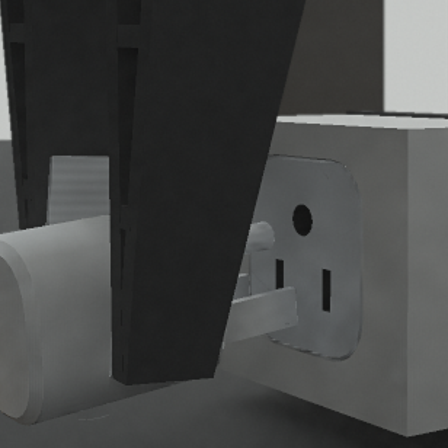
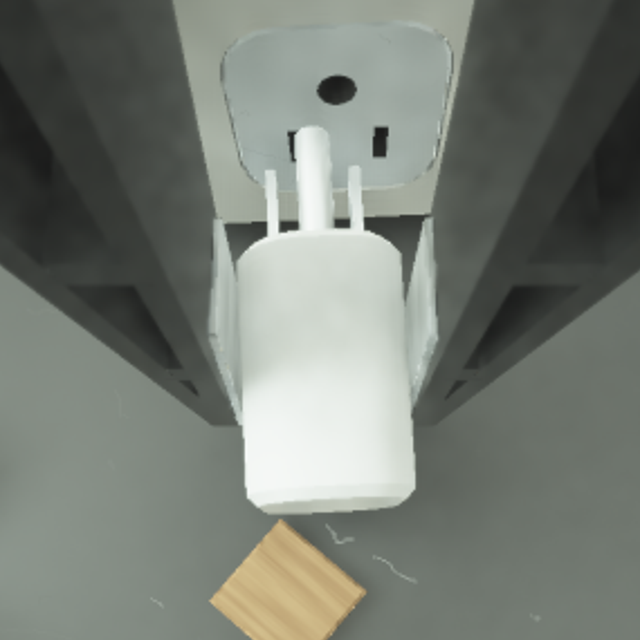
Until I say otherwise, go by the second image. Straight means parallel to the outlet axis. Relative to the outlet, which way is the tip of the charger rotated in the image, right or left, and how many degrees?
Left, 2 degrees
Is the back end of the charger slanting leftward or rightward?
It slants rightward.
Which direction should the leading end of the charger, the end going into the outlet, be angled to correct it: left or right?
right
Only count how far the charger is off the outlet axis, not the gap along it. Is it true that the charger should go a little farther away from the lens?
No
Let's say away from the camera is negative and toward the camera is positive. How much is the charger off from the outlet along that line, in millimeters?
-2.6 mm
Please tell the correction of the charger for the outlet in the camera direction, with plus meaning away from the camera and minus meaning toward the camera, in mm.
-2.6 mm
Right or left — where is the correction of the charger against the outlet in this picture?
Right
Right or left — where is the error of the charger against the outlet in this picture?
Left
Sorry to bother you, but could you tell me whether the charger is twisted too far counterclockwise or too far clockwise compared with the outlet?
Clockwise
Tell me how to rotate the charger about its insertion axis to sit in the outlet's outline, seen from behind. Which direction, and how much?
Counterclockwise, 2 degrees
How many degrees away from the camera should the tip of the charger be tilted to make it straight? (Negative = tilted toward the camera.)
5°
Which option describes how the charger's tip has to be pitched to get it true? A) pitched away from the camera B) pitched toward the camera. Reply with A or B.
A
